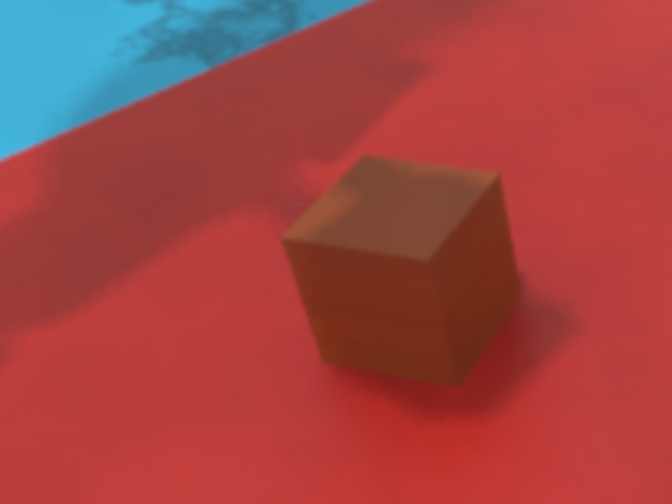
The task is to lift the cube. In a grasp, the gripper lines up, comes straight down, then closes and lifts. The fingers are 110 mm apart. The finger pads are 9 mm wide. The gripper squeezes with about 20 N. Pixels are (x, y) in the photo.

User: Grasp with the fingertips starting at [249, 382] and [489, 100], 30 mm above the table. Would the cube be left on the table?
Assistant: No
